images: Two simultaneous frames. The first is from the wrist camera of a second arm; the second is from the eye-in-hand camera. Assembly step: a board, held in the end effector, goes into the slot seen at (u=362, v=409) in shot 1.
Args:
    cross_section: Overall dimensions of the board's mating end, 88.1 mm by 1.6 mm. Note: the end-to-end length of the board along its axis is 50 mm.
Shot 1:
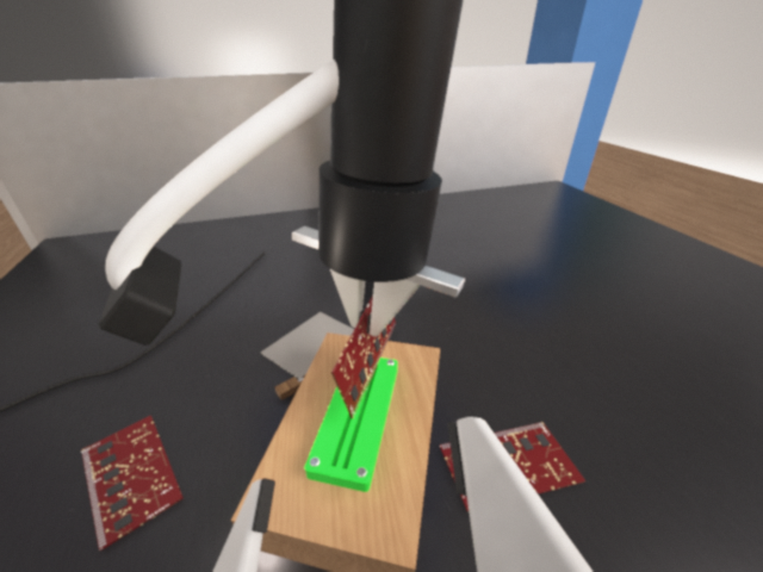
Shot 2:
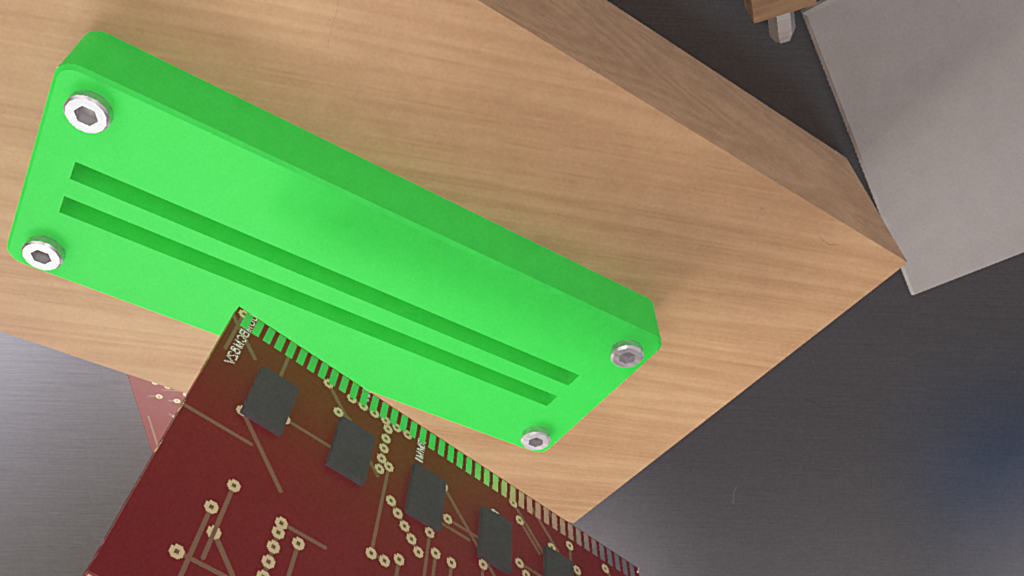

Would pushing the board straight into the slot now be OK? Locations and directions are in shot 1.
Not yet. Tilt the board's rear end 11 degrees right and 5 degrees away from the camera, pivoting on its leading end. Turn it 9 degrees counterclockwise, as seen from its rear end. Shift the board 10 mm left and 25 mm toward the camera. Then push it straight in.
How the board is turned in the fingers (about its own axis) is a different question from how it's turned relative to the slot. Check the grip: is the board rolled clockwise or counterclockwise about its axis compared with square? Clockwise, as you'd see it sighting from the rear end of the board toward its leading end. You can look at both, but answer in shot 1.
counterclockwise
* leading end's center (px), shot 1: (375, 366)
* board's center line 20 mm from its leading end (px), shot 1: (370, 348)
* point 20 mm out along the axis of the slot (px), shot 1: (362, 389)
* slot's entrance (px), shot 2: (337, 315)
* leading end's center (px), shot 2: (457, 453)
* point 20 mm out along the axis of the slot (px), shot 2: (319, 406)
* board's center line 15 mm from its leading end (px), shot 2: (450, 520)
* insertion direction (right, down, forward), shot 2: [-0.02, -0.68, 0.73]
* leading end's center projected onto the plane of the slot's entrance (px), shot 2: (460, 378)
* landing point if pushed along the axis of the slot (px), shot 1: (375, 382)
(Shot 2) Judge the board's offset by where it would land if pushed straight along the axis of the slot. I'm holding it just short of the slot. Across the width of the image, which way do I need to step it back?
To the left.
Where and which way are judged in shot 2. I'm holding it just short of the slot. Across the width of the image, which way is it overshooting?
To the right.
